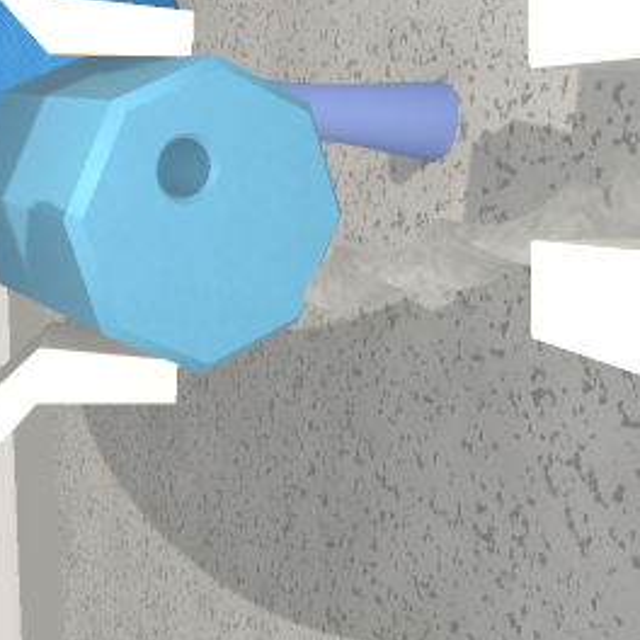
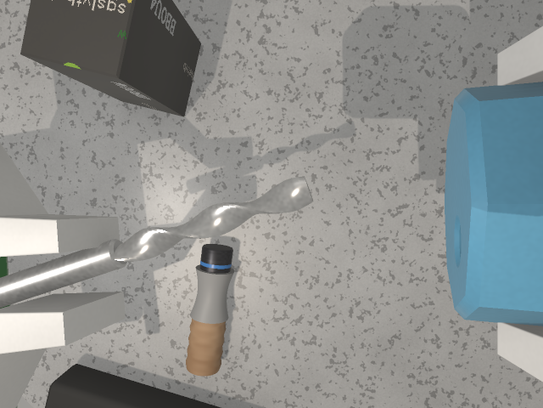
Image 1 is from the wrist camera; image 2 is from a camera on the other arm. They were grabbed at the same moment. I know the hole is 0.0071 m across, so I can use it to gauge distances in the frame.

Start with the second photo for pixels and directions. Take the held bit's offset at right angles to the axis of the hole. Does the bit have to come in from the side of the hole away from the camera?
No
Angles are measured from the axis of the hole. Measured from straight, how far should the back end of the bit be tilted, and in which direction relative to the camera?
10°, away from the camera
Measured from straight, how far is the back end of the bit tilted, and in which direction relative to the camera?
10°, toward the camera
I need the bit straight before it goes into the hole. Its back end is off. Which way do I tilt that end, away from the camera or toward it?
Away from the camera.
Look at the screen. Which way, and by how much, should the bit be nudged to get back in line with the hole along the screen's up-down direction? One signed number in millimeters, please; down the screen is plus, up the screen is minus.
+8.5 mm
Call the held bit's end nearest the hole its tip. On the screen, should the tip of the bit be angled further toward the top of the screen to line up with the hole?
No
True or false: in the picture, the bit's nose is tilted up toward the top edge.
True
